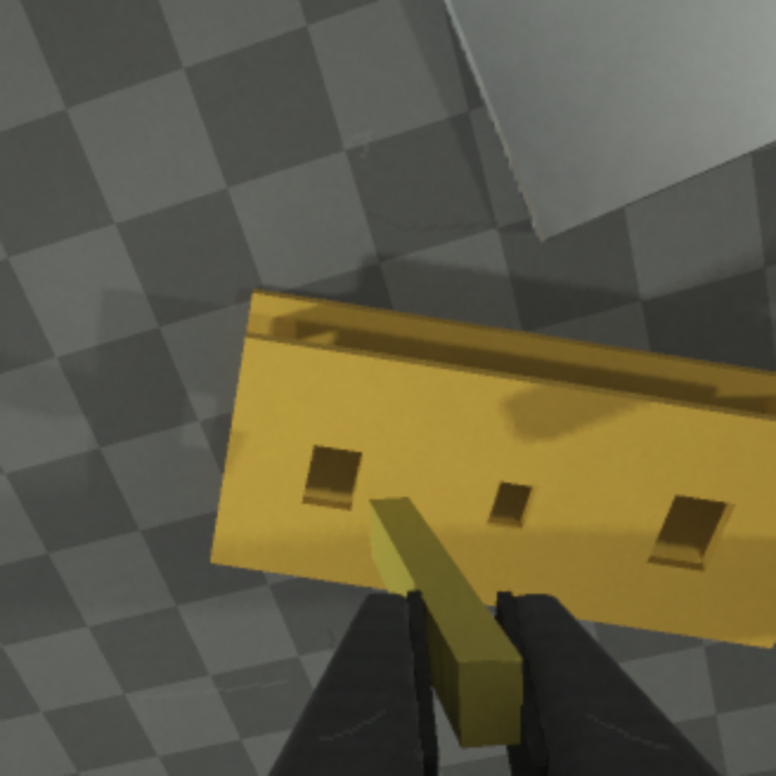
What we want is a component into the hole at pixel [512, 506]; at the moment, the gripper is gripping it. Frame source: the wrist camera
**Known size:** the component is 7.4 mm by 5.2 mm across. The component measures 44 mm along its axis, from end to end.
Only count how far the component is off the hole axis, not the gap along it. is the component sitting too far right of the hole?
no
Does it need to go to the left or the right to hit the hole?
right
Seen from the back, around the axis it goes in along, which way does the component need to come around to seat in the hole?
Clockwise
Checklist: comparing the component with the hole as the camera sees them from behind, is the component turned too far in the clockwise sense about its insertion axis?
No
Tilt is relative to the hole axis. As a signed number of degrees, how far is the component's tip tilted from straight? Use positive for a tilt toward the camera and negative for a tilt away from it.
-17°
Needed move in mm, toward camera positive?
-14.3 mm
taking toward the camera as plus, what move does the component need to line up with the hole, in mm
-14.3 mm
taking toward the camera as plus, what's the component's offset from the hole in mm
+14.3 mm
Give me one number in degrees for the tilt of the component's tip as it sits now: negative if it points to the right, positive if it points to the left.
+10°
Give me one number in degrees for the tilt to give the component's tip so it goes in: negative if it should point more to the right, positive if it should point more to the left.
-10°
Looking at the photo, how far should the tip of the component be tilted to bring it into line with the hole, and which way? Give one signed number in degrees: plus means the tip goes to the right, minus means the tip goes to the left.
10°
